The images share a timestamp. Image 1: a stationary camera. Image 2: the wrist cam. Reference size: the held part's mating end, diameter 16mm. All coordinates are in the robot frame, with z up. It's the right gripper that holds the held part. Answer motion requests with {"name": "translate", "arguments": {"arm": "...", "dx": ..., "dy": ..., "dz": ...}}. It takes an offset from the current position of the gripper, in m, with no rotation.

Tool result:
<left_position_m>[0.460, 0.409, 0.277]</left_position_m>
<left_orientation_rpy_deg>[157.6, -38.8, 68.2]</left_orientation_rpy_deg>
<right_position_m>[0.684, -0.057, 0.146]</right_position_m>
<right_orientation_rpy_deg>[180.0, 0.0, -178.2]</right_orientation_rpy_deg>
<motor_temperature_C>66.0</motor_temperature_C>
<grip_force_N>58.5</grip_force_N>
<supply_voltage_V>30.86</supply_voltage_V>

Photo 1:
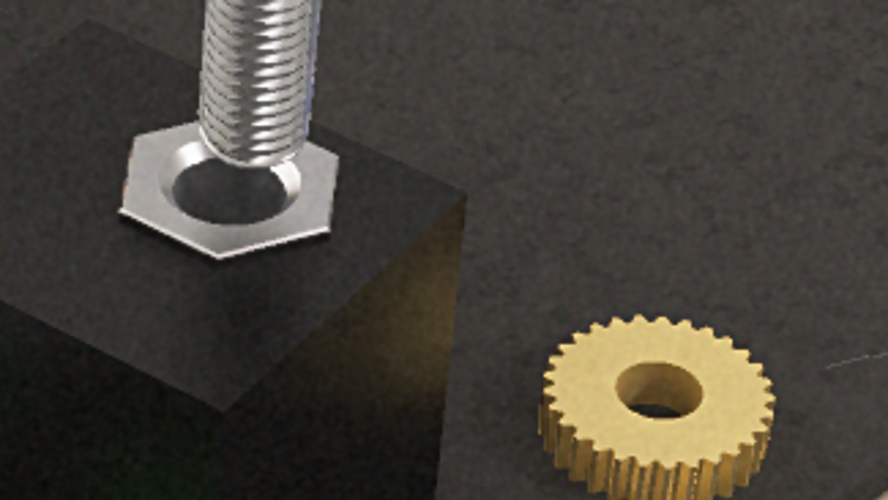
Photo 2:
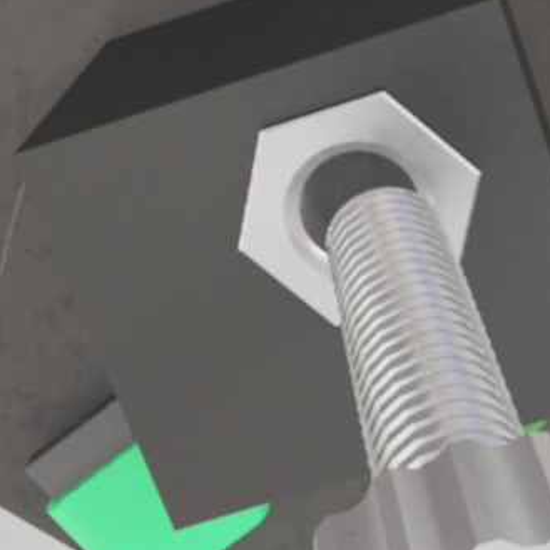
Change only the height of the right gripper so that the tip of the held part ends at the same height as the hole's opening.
{"name": "translate", "arguments": {"arm": "right", "dx": 0.000, "dy": 0.000, "dz": -0.011}}
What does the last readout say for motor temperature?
66.0 C
